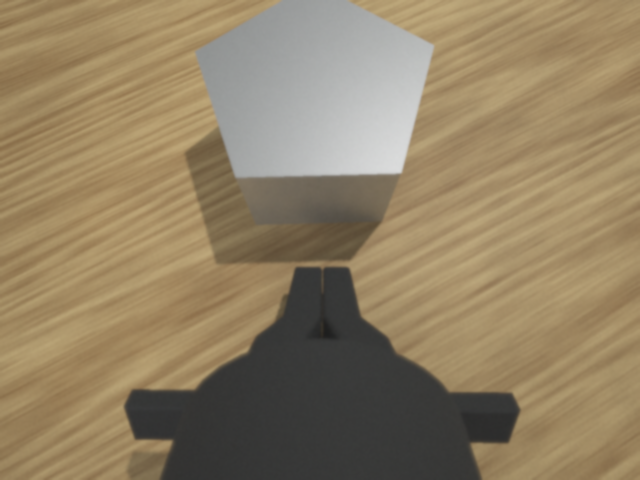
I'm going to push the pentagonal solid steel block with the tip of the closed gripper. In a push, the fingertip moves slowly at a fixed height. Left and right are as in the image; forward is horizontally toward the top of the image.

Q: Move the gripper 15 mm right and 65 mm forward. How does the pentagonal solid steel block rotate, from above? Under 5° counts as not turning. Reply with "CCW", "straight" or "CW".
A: CCW
